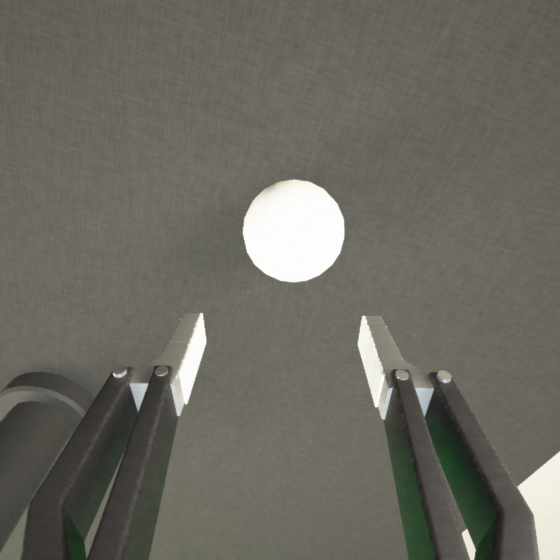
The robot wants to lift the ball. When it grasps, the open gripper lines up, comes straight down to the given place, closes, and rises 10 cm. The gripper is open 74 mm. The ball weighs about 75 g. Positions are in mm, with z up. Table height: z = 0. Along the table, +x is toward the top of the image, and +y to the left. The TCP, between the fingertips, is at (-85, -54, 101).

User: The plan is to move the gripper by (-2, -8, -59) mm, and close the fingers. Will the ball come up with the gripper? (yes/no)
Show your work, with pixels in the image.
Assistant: Open fingertips: (236, 272) and (353, 273)
Their height above the table: 42 mm
Way in: clear.
The fingers overlap it by 16 mm from their tips.
They meet a corner or a slope.
That's too steep for friction to hold.
Answer: no

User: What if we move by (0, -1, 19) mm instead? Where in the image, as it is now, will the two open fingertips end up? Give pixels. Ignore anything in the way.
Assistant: (197, 355) and (370, 358)
